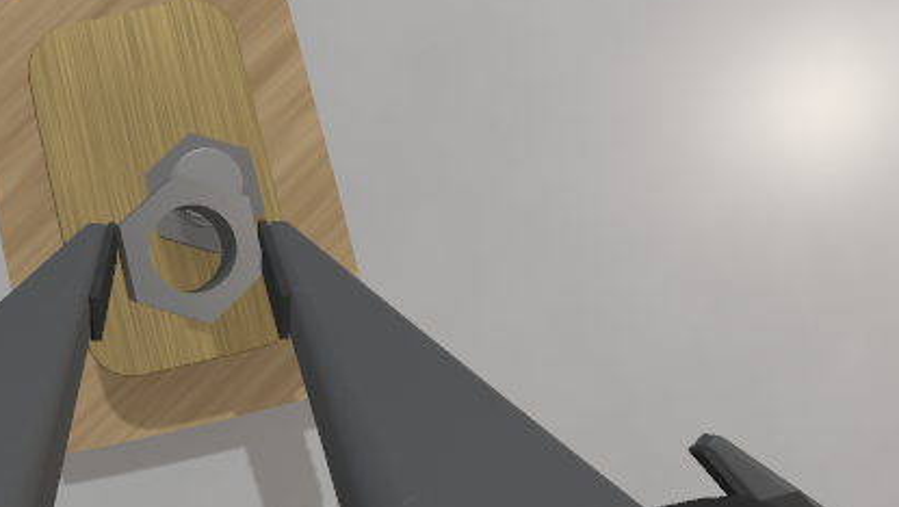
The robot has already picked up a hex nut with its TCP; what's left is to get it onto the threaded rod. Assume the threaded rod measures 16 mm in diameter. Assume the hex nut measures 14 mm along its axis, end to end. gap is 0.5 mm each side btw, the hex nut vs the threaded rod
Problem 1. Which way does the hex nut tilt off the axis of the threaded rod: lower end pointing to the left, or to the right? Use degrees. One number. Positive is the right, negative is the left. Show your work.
Lower end at (181, 250)
10 mm back along its center line: (190, 249)
If it were straight, that would be at (181, 249)
The difference has a component of 8.8 px to the right
At about 5.16 px/mm, that's 8.8 / 5.16 = 1.7 mm
Its rear end leans asin(1.7 / 10) = 10° that way, so its lower end points to the left
So: -10

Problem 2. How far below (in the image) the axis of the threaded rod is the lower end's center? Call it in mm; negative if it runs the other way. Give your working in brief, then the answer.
Lower end at (181, 250), threaded rod at (206, 183)
Gap along the axis ≈ 4.8 mm
Pushed straight on, it lands at (181, 251)
Its miss has a component of 67.8 px toward the bottom of the picture
Scale that way ≈ 4.71 px/mm
Offset = 67.8 / 4.71 = 14.4 mm
So: +14.4
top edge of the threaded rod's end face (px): (206, 149)
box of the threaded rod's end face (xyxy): [173, 150, 240, 217]
